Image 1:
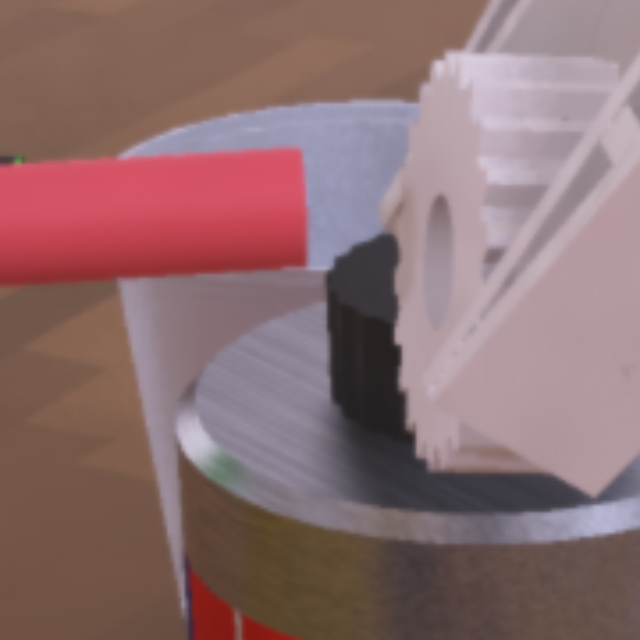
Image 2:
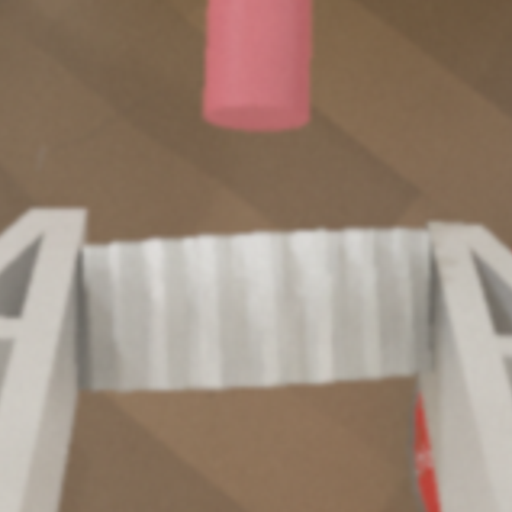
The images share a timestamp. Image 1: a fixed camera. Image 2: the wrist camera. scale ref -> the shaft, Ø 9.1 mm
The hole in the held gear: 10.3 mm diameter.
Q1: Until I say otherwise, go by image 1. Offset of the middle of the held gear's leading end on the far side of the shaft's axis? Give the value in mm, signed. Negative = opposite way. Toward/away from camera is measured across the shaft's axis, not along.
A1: 1.8

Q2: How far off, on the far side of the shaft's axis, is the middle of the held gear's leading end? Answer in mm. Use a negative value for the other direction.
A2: 1.8

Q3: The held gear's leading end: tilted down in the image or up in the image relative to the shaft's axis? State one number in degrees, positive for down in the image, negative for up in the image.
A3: -5

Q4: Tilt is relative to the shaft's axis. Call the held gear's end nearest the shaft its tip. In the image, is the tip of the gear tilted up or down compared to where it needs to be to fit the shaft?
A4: up

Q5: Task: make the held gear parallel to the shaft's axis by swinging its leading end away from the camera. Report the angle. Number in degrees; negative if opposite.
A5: 7

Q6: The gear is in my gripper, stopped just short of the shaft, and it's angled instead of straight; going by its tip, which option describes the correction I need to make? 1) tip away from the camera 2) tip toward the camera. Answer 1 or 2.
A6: 1

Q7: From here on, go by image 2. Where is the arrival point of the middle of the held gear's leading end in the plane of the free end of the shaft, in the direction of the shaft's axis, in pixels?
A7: [254, 131]

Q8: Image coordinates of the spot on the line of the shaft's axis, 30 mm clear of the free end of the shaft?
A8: [245, 469]

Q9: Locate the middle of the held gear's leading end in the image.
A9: [251, 241]

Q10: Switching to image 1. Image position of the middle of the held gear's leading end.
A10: [438, 262]

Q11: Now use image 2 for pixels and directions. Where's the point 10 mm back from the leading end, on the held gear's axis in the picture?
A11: [257, 355]

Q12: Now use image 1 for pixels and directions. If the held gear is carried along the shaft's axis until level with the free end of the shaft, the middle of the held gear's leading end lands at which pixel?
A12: [306, 270]

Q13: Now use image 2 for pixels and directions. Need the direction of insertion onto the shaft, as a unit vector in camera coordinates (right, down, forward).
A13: [0.03, -0.97, 0.24]

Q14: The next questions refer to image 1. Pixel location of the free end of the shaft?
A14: [303, 207]

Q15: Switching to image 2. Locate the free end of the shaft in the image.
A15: [256, 118]

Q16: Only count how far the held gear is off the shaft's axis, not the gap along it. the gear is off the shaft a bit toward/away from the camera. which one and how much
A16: away, 5.1 mm
